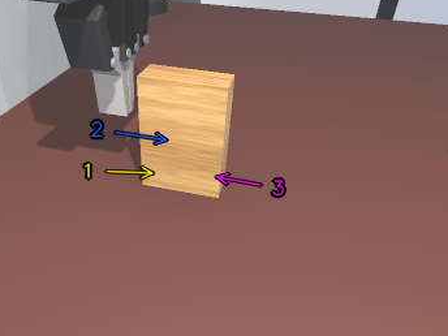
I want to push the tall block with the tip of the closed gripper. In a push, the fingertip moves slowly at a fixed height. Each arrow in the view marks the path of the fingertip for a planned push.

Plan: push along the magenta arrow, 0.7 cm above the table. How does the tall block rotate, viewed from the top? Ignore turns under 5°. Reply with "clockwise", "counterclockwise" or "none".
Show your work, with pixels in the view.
The push goes from [260, 184] to [217, 177].
In the view, it goes mostly left.
The center of mass is at [185, 133]. Projected to the push's height, it's at [184, 171].
The push's line passes through the center of mass.
Pushing left, through the center of mass, slides it with almost no turn.
Answer: none
